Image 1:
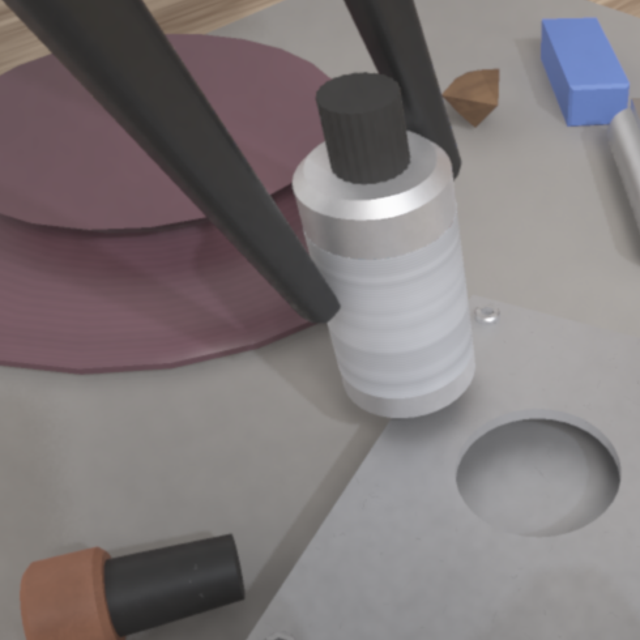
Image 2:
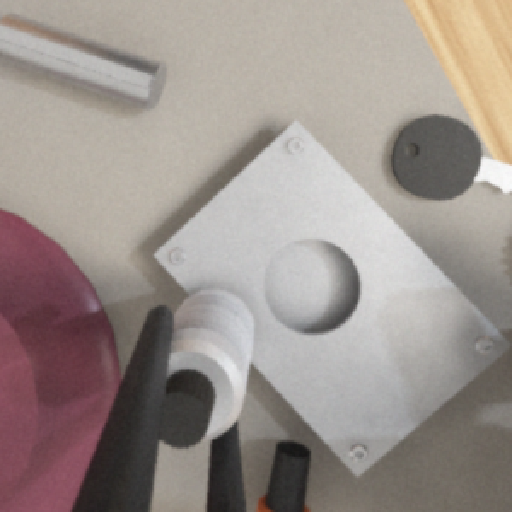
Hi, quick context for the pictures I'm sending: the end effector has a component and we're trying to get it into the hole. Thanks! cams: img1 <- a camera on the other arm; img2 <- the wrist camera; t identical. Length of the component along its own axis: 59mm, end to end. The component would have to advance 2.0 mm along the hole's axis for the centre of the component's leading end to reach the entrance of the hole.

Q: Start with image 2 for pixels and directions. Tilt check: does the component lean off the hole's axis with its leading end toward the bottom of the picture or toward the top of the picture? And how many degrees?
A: Up, 4 degrees
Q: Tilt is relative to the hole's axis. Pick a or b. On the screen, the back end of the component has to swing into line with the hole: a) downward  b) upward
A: b
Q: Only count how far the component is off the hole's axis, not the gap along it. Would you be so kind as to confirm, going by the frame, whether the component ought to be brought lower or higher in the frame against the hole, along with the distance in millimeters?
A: Higher, 12 mm
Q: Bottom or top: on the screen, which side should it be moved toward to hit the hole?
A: top
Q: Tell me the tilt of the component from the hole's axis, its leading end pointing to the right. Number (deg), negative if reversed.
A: 1
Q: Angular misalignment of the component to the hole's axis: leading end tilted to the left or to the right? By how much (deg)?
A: Right, 1 degree
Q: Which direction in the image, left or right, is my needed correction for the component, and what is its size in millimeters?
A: Right, 29 mm
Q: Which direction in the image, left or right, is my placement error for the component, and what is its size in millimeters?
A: Left, 29 mm
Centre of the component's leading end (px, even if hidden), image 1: (411, 377)
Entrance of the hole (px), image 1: (539, 469)
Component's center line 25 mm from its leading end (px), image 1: (391, 274)
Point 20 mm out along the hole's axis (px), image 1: (542, 389)
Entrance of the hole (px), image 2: (311, 287)
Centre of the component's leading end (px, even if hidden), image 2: (214, 326)
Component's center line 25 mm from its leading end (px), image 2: (203, 357)
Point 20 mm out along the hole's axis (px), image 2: (316, 301)
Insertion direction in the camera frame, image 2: [0.11, -0.02, 0.99]
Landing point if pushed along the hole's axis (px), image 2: (215, 324)
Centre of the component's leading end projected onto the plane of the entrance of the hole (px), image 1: (411, 384)
